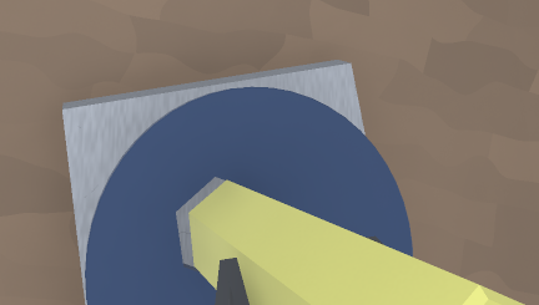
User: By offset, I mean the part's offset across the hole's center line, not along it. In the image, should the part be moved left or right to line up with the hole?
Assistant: Left

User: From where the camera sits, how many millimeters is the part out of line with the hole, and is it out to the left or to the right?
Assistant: 2 mm, to the right

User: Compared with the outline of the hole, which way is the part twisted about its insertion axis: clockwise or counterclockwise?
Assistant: It's twisted clockwise.

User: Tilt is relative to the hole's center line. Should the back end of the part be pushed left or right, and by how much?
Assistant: Left, 5°

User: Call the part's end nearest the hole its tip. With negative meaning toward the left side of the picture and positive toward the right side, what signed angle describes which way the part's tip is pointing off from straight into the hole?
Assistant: -5°

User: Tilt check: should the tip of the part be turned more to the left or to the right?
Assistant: right
